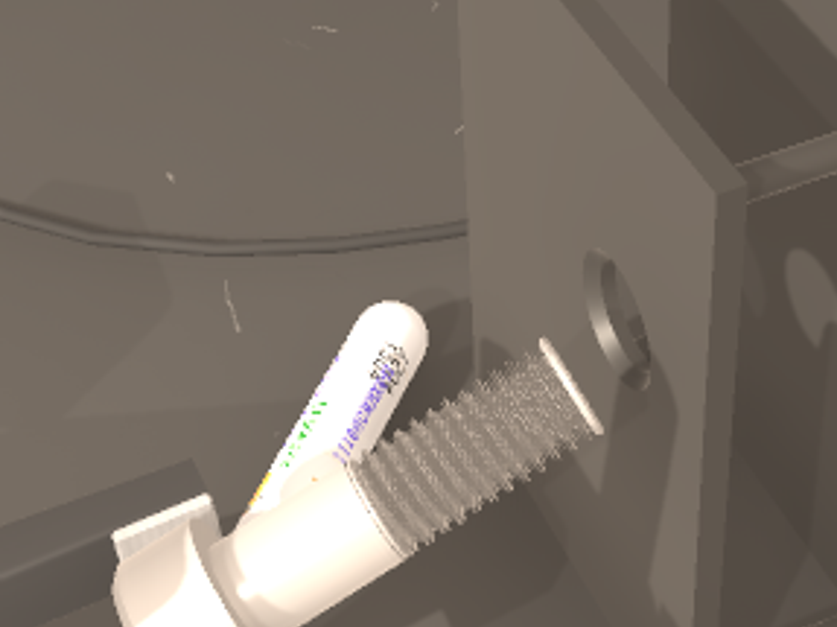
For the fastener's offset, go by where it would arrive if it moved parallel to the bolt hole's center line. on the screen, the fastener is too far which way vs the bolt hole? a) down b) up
a
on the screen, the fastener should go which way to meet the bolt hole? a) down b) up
b
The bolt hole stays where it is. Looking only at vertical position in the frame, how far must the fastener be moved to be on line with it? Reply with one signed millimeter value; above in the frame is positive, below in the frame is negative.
+6 mm
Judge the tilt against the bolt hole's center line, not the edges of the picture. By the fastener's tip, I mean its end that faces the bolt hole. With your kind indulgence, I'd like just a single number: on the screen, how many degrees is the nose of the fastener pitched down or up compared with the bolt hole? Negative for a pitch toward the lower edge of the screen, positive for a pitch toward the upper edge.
+12°
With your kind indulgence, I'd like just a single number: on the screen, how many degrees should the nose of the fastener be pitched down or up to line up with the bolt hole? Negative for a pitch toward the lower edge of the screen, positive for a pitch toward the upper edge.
-12°
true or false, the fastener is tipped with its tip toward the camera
true
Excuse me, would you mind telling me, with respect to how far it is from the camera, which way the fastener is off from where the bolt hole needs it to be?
Too near the camera
